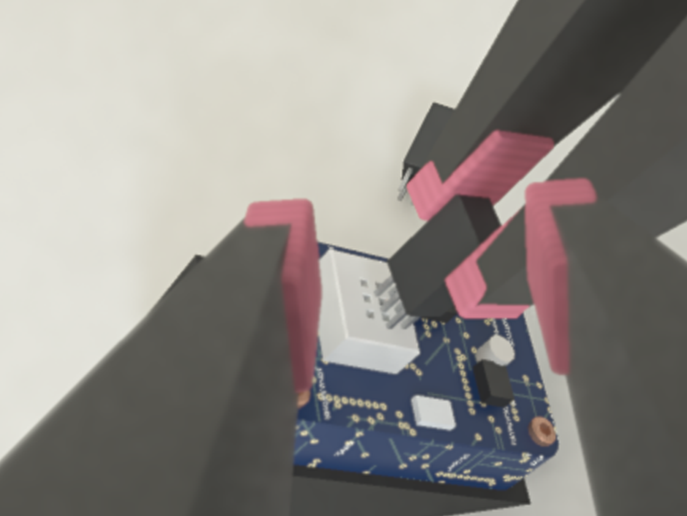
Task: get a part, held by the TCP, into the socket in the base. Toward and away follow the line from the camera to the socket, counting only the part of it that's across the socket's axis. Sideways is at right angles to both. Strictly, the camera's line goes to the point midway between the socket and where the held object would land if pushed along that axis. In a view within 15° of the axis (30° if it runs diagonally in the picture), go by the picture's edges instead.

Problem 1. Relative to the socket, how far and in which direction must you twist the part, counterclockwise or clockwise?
Twist it 11° clockwise.
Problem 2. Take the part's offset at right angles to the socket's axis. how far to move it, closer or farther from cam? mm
farther, 3.4 mm
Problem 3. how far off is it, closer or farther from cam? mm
closer, 3.4 mm
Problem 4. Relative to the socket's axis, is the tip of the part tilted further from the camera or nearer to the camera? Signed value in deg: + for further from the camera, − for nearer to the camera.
0
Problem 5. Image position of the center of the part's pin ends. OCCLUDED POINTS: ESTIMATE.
(389, 310)
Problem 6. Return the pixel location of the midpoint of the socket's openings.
(375, 299)
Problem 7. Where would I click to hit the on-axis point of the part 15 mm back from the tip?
(437, 266)
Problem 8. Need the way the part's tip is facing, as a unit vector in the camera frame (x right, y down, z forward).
[-0.56, 0.56, 0.61]
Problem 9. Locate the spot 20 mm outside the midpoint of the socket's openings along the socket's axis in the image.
(435, 240)
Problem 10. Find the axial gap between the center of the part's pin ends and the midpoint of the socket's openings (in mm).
3.6 mm
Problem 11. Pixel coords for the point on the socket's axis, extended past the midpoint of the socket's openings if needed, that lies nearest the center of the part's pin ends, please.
(385, 289)
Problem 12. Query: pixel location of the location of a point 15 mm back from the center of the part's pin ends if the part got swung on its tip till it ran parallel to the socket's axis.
(436, 265)
